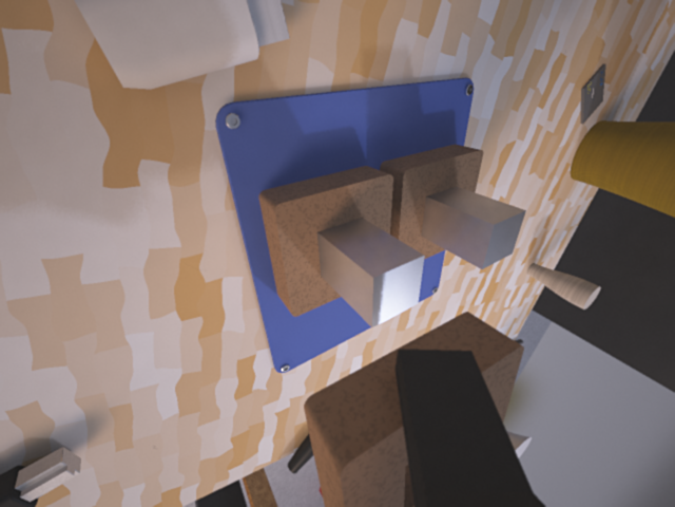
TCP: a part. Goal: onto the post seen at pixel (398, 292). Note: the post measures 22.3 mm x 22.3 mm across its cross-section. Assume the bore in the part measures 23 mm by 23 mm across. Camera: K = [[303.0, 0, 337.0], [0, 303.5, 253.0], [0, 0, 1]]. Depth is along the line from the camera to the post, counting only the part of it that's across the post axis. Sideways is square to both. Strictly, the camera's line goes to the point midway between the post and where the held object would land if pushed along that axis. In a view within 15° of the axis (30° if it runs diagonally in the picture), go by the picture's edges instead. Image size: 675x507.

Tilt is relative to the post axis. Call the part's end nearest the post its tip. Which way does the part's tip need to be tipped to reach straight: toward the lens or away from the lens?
Toward the lens, by 5.4°.

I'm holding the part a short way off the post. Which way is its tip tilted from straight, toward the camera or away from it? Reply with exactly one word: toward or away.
away

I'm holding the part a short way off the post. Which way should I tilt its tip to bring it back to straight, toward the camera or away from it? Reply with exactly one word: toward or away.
toward

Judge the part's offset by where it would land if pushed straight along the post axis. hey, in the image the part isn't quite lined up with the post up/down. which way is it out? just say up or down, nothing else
down

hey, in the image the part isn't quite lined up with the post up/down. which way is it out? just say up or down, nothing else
down
